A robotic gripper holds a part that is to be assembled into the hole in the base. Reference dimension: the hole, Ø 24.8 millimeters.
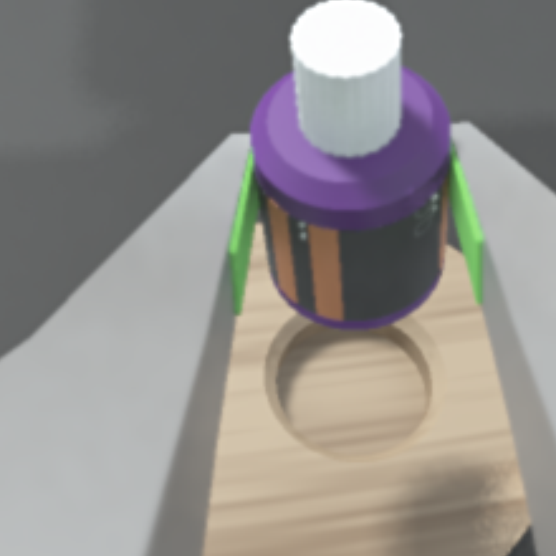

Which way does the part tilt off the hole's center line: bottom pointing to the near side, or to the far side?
near side
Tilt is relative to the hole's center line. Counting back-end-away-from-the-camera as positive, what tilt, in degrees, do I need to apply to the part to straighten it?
-2 degrees
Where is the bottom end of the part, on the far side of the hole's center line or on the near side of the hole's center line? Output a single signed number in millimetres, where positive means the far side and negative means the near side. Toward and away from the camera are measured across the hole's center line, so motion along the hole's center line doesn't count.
-5.9
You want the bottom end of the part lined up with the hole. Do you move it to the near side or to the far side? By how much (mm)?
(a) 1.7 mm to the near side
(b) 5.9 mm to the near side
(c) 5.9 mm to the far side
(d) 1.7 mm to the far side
c
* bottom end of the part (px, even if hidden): [356, 263]
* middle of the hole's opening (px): [356, 377]
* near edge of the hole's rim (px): [336, 447]
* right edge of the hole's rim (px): [432, 397]
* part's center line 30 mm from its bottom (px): [349, 101]
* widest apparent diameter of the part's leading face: 142 px
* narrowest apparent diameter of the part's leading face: 116 px
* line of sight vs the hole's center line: 26°
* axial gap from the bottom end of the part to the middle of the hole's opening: 43.5 mm
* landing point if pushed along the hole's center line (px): [321, 403]
